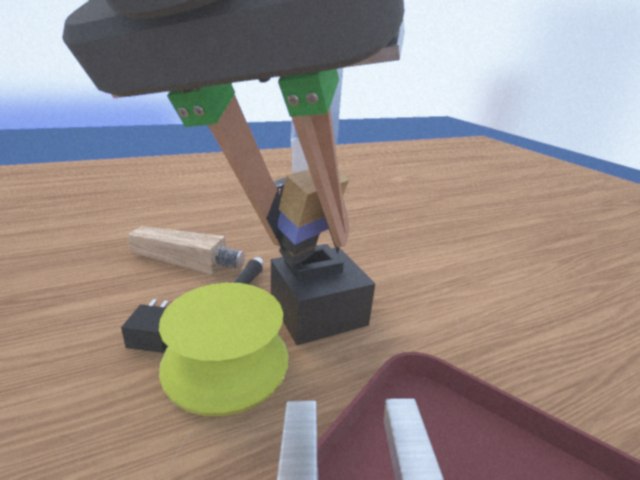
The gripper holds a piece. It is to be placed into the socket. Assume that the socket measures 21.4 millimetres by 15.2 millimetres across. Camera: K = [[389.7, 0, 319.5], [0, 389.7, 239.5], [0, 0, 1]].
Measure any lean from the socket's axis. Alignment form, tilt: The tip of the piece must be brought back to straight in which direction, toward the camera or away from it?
The tip must be brought back 15.4° toward the camera.

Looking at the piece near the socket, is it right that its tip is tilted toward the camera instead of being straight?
No

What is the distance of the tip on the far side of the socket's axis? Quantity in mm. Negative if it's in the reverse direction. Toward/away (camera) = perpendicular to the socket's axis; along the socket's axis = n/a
-8.3

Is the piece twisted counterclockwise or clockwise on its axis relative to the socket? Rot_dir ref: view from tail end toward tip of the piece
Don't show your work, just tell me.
Counterclockwise

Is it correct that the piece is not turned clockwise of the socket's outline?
Yes

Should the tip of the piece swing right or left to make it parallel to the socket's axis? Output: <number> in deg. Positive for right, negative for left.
10.5

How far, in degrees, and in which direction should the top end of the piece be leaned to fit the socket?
10.5° to the left

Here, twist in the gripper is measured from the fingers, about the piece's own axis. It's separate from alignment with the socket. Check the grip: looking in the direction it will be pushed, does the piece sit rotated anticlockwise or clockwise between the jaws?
It sits rotated clockwise between the jaws.

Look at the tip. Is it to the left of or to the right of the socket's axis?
Left

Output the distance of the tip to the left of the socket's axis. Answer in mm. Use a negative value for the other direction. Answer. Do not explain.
13.3

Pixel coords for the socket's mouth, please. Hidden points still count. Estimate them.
[313, 256]

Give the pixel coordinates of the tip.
[294, 258]

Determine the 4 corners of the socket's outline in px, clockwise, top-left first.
[295, 253], [323, 248], [332, 258], [304, 264]

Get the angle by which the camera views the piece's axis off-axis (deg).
44.4°

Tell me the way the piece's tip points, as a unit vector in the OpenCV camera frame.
[-0.25, 0.70, 0.67]

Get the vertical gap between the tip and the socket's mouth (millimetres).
2.0 mm

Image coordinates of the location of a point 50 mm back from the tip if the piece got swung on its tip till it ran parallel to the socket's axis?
[297, 189]

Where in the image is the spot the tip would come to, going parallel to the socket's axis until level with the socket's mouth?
[294, 261]

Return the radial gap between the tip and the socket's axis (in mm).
15.6 mm
